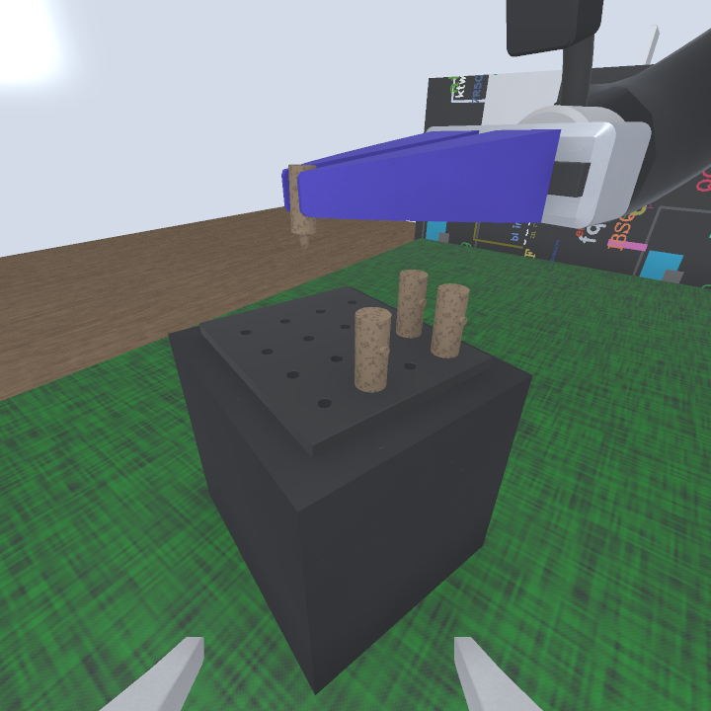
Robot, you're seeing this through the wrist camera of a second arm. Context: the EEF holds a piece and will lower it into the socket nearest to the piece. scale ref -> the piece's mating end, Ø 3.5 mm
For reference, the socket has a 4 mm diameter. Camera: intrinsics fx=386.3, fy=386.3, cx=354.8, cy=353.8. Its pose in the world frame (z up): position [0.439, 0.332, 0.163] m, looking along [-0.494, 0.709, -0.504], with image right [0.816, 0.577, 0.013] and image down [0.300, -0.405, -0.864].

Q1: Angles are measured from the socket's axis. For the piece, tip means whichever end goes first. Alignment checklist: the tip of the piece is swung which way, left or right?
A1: left

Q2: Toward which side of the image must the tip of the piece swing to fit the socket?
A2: Right

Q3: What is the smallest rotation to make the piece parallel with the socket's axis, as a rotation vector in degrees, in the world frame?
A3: [2, 0, 0]

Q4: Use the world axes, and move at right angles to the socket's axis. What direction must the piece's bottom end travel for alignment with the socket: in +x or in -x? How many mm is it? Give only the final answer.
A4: 5.1 mm +x

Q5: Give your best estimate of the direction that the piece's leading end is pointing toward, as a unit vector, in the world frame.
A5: [0.00, -0.04, -1.00]
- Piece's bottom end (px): (304, 247)
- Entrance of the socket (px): (320, 311)
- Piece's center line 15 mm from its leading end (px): (303, 205)
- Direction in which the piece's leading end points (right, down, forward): [-0.04, 0.88, 0.48]
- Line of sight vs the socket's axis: 66°
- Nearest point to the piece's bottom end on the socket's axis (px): (318, 248)
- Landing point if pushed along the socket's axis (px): (307, 309)
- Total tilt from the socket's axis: 2°
